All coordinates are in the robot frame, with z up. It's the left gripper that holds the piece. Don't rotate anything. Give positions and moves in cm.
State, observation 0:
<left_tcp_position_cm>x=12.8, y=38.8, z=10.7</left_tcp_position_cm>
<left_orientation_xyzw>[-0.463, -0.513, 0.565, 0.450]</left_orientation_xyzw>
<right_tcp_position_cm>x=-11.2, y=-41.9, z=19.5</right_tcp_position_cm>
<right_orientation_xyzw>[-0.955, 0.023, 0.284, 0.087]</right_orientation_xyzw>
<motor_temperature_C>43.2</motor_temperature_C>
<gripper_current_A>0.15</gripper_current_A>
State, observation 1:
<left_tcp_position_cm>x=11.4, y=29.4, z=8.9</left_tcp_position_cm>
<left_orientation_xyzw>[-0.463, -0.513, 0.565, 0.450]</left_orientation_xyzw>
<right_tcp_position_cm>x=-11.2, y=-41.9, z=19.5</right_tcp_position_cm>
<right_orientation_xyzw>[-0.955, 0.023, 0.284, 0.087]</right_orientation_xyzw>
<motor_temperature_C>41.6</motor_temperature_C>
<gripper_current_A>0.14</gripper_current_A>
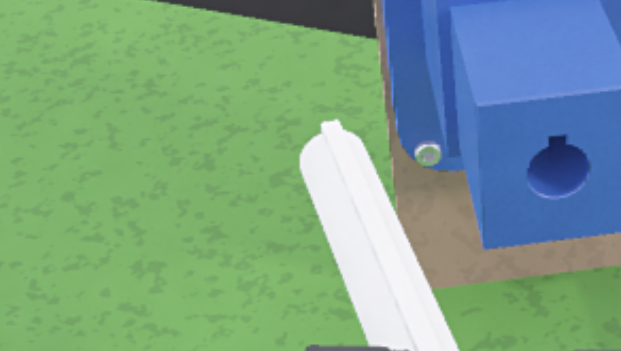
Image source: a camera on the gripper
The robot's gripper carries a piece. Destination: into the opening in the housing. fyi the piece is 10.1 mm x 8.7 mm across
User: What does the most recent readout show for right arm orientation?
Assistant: [-0.955, 0.023, 0.284, 0.087]
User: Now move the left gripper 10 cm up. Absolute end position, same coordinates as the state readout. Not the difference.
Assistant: x=11.4, y=29.4, z=18.9
